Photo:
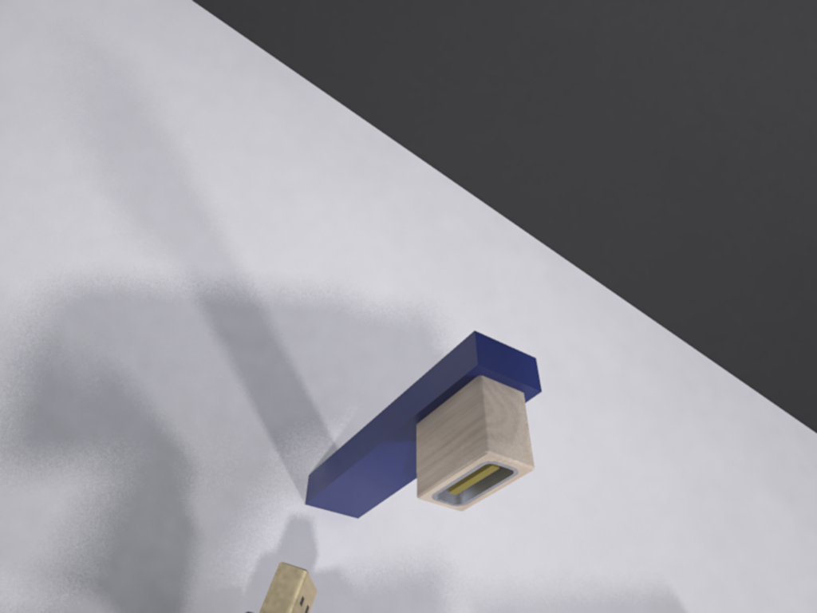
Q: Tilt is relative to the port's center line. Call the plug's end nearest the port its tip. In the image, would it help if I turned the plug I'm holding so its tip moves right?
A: No

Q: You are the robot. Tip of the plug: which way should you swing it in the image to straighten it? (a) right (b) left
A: b

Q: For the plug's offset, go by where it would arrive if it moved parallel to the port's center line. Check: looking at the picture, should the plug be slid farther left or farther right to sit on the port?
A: Farther right

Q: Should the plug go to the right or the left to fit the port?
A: It should go to the right.

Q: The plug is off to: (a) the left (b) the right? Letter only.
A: a

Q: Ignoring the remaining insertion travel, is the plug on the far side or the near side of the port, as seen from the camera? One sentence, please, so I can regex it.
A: It is on the far side.

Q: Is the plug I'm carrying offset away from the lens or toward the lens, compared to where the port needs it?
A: It's offset away from the lens.

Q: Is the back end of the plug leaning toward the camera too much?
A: No

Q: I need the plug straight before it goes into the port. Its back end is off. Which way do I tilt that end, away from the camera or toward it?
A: Toward the camera.
